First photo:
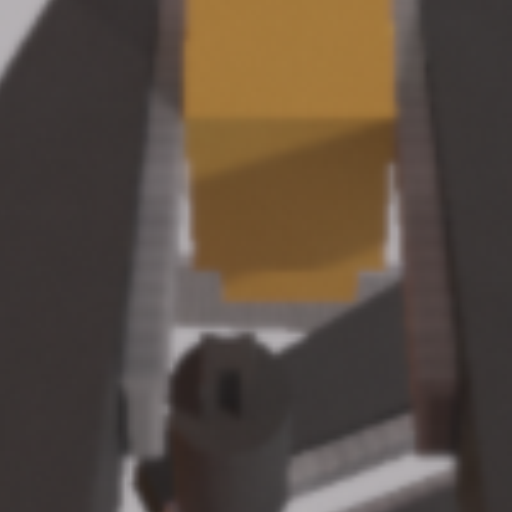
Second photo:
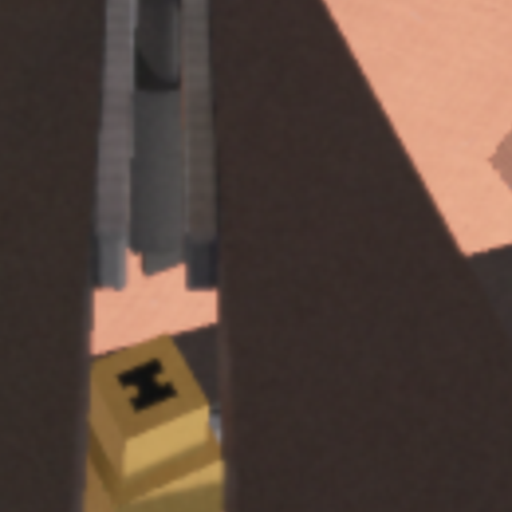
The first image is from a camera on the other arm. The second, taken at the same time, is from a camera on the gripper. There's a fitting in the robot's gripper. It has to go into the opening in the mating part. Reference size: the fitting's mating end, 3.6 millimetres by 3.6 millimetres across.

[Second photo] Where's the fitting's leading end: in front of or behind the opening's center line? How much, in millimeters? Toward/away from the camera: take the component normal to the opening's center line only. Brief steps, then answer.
The second photo: tip at (155, 256), opening at (146, 384)
The first photo: tip at (227, 358), opening at (289, 239)
Let g be the gap along the axis, d the offset away from the second photo's camera, and s the offset to the right in the second photo
s ≈ 0.0 mm
In the second photo it looks 10.2 mm out along the axis: 0.55 g + 0.83 d = 10.2
In the first photo it looks -3.9 mm across the axis (right is positive): -0.87 d + 0.5 s = -3.9
Solving: g = 11.8 mm, d = 4.5 mm
So: behind, 4.5 mm
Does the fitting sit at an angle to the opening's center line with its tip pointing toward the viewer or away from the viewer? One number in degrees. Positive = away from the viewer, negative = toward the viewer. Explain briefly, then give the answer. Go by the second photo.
If it were straight, the fitting would be seen about 37° from end-on
It's seen about 36° from end-on
Its rear end leans 37 - 36 = 1° toward the viewer, so its tip points away from the viewer
So: 1
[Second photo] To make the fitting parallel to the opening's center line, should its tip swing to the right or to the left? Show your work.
Tip at (155, 256)
30 mm back along its center line: (158, 7)
If it were straight, that would be at (172, 4)
The difference has a component of 14.2 px to the left
At about 13.43 px/mm, that's 14.2 / 13.43 = 1.1 mm
Its rear end leans asin(1.1 / 30) = 2° that way, so its tip points to the right
So: left
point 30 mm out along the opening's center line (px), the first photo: (289, 441)
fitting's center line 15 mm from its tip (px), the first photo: (231, 445)
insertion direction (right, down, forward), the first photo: [0.00, -0.65, -0.76]
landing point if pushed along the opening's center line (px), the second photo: (150, 339)
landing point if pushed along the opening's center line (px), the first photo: (224, 274)
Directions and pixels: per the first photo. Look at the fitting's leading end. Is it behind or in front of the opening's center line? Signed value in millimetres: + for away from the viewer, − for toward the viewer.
-2.1
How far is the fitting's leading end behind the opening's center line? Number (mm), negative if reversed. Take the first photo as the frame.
-2.1
